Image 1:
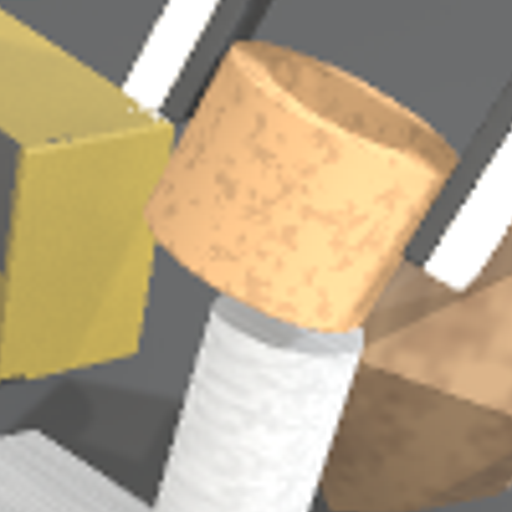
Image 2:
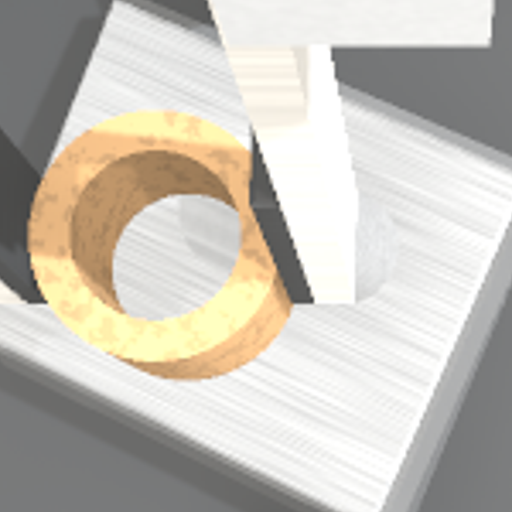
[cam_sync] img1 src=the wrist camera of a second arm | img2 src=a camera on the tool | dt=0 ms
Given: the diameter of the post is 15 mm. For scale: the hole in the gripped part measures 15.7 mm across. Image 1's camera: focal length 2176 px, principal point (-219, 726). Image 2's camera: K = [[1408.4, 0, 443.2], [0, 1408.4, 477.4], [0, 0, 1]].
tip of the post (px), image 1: (289, 321)
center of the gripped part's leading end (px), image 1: (252, 265)
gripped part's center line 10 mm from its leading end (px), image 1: (306, 171)
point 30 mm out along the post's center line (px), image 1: (383, 16)
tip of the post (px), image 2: (243, 206)
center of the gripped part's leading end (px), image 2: (188, 269)
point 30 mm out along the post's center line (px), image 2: (119, 156)
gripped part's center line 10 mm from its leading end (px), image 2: (169, 249)
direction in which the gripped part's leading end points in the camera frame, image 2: [0.00, 0.04, 1.00]
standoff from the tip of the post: 6.9 mm
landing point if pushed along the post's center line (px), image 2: (213, 275)
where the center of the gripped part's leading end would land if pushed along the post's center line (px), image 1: (232, 332)

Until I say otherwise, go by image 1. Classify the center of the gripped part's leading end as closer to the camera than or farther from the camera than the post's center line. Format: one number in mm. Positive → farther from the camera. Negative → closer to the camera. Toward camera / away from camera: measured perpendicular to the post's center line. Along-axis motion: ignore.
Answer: -6.5

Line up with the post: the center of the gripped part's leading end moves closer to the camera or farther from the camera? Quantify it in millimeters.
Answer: 6.5 mm farther

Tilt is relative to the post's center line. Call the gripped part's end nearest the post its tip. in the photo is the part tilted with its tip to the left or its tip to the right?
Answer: left

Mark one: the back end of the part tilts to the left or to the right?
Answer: right

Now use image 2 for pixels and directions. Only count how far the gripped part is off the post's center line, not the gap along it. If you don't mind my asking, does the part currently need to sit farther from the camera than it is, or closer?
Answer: closer
